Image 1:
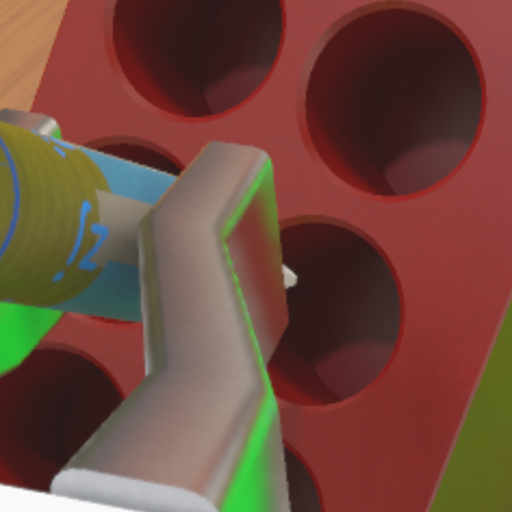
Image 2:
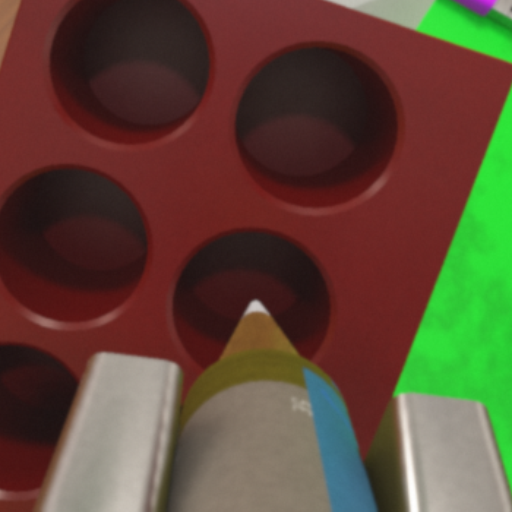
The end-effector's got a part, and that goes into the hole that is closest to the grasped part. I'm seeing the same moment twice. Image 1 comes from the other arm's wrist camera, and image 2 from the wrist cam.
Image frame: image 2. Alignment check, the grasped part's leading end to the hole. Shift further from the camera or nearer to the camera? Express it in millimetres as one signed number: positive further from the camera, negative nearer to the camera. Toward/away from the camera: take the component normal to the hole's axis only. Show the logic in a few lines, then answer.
Image 2: leading end at (255,306), hole at (251,311)
Image 1: leading end at (290,279), hole at (310,314)
Let g be the gap along the axis, d the offset away from image 2's camera, and s the offset to the right in image 2
s ≈ 0.7 mm
In image 2 it looks -0.6 mm out along the axis: 0.32 g + 0.95 d - 0.01 s = -0.6
In image 1 it looks 3.3 mm out along the axis: 0.36 g - 0.2 d - 0.91 s = 3.3
Solving: g = 8.9 mm, d = -3.6 mm
So: 3.6
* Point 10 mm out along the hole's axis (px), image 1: (282,308)
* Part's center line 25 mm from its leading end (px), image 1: (211,261)
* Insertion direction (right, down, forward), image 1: [0.22, -0.06, 0.97]
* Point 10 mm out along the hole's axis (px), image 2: (252,335)
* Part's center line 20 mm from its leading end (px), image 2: (259,363)
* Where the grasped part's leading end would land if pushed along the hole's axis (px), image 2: (254,287)
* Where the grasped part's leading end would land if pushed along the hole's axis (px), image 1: (315,285)
